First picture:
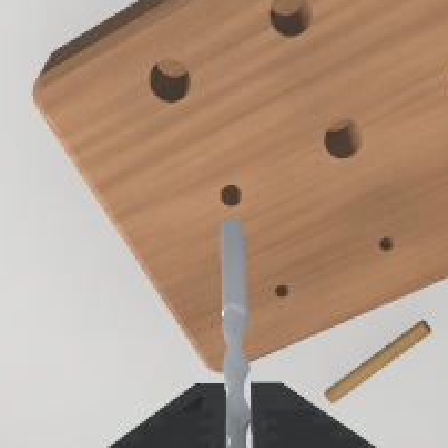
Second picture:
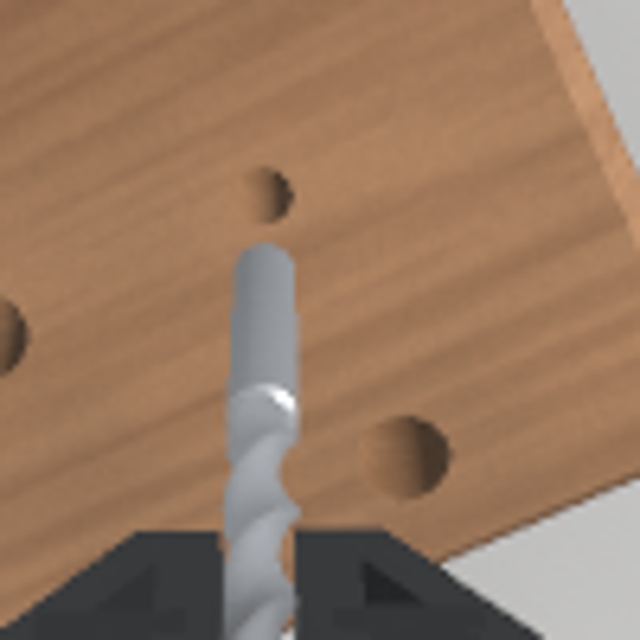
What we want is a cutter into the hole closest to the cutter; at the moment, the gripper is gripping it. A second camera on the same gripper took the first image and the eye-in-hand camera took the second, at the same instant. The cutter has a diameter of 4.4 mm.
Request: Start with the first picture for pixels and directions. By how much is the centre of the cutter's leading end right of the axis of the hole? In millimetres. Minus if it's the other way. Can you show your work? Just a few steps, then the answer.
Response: Leading end at [231, 227], hole at [231, 195]
Gap along the axis ≈ 15.0 mm
Pushed straight in, it lands at [231, 195]
Its miss has a component of 0.1 px left
Scale that way ≈ 4.71 px/mm
Offset = 0.1 / 4.71 = 0.0 mm
Answer: 0.0
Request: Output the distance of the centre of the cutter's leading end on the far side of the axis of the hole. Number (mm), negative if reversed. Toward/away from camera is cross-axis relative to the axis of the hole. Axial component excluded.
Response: 0.0
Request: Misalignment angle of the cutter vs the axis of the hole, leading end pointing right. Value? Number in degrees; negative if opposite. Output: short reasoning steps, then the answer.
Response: Leading end at [231, 227]
50 mm back along its center line: [237, 398]
If it were straight, that would be at [235, 377]
The difference has a component of 2.3 px right
At about 6.57 px/mm, that's 2.3 / 6.57 = 0.4 mm
Its back end leans asin(0.4 / 50) = 0° that way
Answer: 0
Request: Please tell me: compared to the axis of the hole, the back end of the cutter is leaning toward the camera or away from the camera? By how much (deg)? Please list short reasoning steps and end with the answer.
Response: If it were straight, the cutter would be seen about 26° from end-on
It's seen about 30° from end-on
Its back end leans 30 - 26 = 4° away from the camera, so its leading end points toward the camera
Answer: away, 4°
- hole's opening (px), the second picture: [263, 196]
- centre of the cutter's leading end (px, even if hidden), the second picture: [264, 271]
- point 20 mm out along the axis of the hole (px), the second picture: [264, 300]
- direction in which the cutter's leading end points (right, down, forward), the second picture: [0.00, -0.49, 0.87]
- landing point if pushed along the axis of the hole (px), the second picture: [263, 196]
